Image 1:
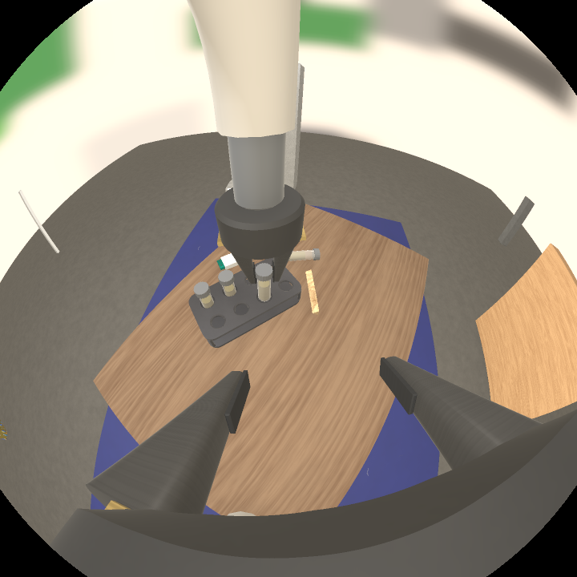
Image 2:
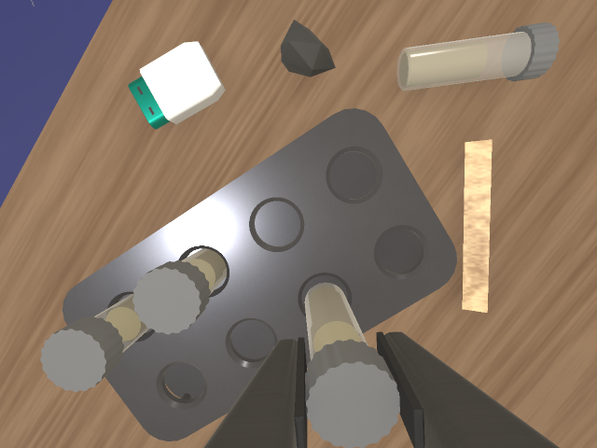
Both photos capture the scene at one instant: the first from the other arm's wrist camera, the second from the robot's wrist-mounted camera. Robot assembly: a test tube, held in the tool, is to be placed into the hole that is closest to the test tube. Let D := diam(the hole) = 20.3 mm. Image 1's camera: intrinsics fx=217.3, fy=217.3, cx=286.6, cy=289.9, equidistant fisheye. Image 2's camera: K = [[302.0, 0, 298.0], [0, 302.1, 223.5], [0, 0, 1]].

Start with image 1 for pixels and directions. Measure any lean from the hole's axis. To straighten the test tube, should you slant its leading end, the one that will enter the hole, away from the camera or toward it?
toward

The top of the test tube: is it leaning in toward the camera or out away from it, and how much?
In toward the camera, 2 degrees

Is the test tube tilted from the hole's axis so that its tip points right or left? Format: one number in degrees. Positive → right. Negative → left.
-2

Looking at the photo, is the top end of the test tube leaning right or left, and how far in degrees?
Right, 2°

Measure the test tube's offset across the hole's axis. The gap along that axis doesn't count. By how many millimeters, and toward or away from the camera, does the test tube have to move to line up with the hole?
0.9 mm away from the camera.
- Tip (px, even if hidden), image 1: (264, 296)
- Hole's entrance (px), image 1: (264, 296)
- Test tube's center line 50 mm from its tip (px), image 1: (264, 275)
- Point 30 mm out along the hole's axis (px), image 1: (263, 284)
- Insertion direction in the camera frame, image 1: [-0.03, 0.59, 0.81]
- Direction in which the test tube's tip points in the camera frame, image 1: [-0.08, 0.57, 0.82]
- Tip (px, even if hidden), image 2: (325, 301)
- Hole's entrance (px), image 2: (324, 298)
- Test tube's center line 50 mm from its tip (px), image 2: (345, 373)
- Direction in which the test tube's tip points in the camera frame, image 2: [-0.02, -0.14, 0.99]
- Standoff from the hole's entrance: 0.6 mm
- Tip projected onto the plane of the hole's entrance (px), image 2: (325, 301)
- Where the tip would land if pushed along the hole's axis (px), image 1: (264, 296)

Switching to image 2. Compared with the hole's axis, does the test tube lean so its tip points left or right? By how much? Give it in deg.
Left, 2°

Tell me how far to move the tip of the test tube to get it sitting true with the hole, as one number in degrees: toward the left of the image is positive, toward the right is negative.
-2°

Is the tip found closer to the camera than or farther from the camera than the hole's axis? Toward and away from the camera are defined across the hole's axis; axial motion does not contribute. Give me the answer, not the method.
Farther

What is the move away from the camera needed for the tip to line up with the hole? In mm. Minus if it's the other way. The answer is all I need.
-0.9
